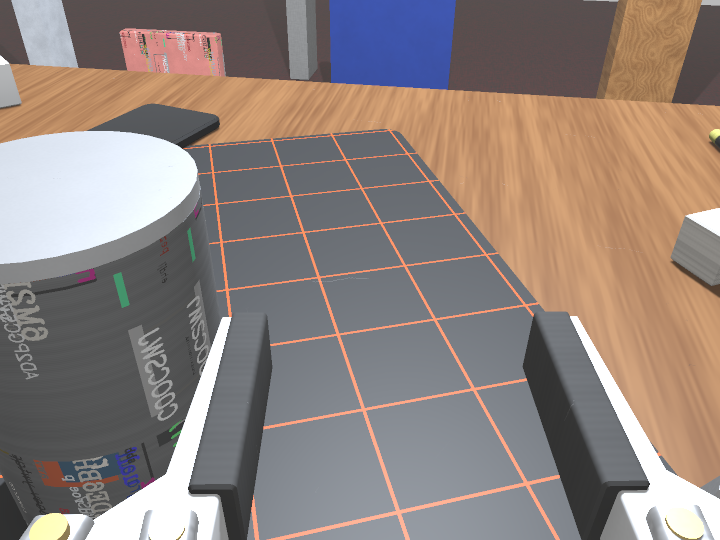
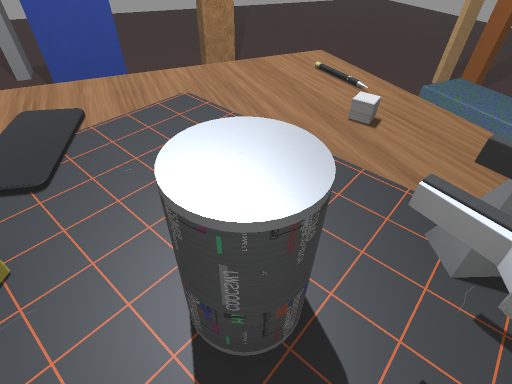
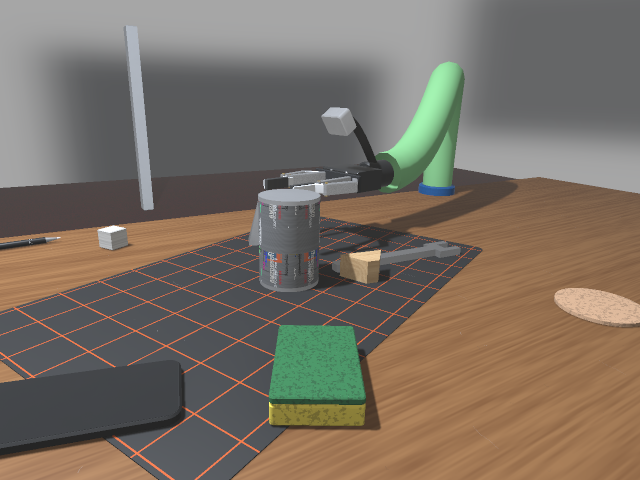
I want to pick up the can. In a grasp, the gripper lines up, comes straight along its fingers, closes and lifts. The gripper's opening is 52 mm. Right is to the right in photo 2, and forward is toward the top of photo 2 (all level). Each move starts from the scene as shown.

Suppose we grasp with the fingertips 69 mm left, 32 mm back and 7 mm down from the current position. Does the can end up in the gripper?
No.

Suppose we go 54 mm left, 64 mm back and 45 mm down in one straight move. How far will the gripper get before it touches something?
All the way

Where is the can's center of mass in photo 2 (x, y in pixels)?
(245, 242)

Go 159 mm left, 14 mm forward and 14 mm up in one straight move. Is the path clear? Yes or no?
No
